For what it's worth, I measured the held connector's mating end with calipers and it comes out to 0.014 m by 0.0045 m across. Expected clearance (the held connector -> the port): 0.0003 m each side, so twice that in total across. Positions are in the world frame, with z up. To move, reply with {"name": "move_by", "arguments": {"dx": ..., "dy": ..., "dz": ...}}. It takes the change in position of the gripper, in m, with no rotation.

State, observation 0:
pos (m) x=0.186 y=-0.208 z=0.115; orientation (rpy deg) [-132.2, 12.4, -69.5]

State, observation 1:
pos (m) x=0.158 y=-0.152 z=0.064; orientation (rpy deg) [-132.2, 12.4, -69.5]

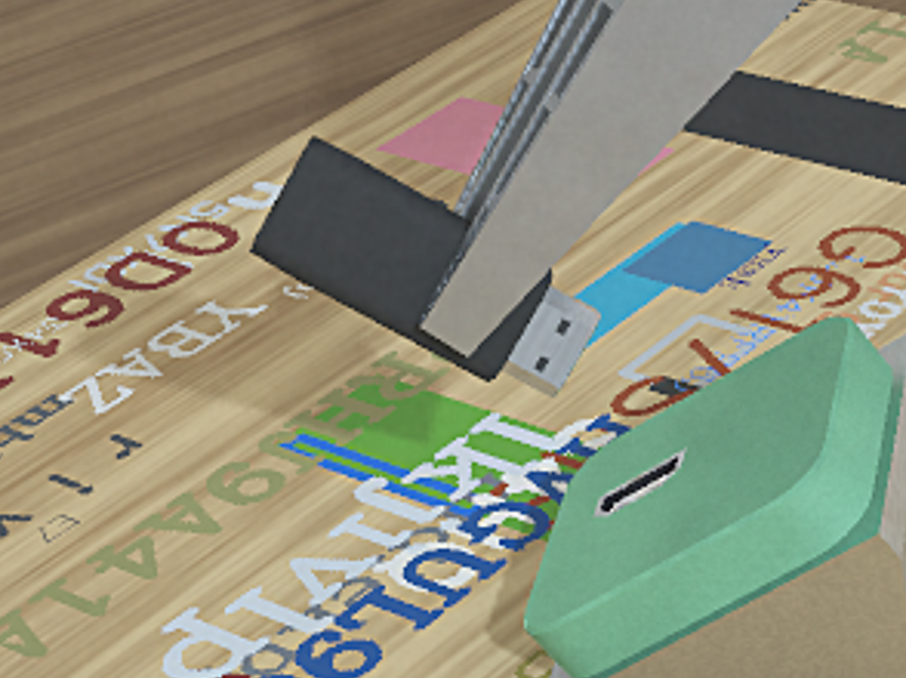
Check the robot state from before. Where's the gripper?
x=0.158 y=-0.152 z=0.064
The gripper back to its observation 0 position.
{"name": "move_by", "arguments": {"dx": 0.028, "dy": -0.056, "dz": 0.051}}
